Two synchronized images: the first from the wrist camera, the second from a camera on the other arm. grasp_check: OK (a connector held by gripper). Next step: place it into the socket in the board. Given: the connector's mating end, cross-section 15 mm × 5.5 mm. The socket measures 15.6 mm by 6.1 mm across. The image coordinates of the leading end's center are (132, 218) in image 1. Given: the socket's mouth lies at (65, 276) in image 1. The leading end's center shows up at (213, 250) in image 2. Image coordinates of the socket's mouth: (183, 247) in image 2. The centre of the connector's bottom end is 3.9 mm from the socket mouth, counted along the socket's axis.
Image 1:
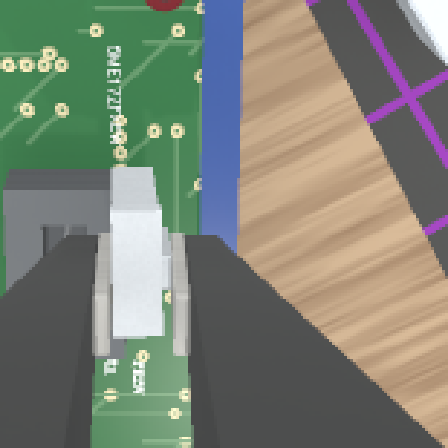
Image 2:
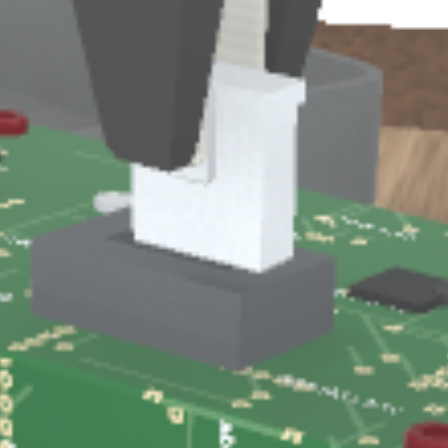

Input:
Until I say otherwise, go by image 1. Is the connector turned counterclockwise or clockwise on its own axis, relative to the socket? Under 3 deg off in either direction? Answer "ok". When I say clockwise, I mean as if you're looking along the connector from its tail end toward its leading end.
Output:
ok
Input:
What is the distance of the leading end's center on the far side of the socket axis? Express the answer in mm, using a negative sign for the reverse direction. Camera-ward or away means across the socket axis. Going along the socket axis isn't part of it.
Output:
-11
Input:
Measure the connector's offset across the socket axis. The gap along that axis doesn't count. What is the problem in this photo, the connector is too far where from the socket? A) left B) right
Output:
B
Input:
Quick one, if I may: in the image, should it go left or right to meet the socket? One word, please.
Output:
left
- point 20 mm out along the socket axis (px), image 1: (54, 349)
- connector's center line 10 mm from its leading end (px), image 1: (135, 250)
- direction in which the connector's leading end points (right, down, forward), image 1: [-0.04, -0.26, 0.97]
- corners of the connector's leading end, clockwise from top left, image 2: (133, 241), (167, 227), (293, 259), (260, 274)
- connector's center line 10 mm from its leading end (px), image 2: (213, 146)
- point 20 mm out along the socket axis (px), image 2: (187, 43)
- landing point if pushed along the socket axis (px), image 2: (211, 290)
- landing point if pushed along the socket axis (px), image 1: (132, 207)
